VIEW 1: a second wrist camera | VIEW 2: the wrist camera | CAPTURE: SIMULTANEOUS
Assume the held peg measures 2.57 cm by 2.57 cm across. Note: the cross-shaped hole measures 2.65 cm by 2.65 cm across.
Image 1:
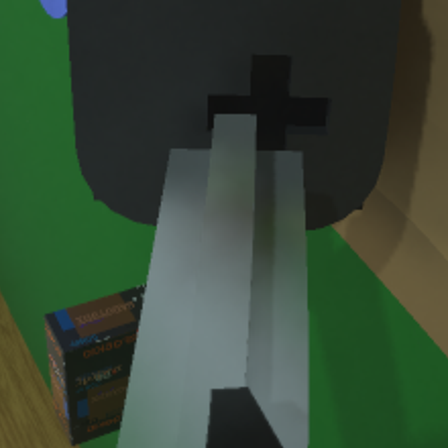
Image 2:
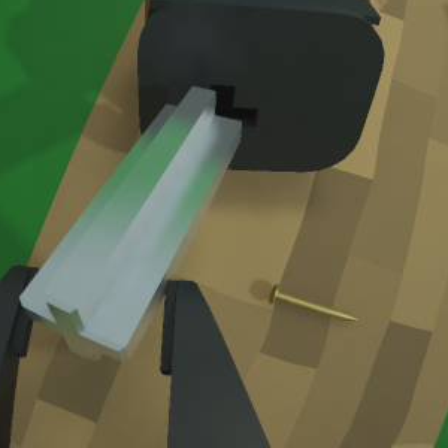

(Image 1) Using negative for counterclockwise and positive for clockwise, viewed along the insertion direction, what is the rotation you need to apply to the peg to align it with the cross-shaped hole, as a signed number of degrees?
+2°

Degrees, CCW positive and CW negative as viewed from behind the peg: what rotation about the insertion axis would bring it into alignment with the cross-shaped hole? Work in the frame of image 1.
-2°

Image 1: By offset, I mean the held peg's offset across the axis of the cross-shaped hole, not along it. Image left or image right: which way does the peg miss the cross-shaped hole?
Image left

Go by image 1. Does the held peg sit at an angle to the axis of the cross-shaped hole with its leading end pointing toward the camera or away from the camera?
Toward

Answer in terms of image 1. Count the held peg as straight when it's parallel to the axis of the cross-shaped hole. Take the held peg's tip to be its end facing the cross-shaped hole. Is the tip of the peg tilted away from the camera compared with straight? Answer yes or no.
no

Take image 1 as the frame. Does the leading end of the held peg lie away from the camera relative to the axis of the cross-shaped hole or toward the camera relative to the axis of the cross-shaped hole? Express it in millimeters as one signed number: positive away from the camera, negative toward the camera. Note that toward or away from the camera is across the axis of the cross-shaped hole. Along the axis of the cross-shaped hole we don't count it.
5

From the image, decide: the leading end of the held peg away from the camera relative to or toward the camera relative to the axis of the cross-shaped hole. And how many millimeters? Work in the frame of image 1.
5 mm away
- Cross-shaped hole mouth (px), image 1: (269, 114)
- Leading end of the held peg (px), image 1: (236, 160)
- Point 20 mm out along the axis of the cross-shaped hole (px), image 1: (274, 153)
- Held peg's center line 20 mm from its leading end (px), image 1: (231, 238)
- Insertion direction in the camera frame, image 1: [0.12, -0.38, 0.92]
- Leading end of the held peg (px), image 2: (204, 120)
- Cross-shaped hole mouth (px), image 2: (220, 116)
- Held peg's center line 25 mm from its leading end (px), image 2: (174, 168)
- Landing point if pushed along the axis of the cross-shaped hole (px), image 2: (204, 99)
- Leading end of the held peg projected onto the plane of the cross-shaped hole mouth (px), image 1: (236, 138)
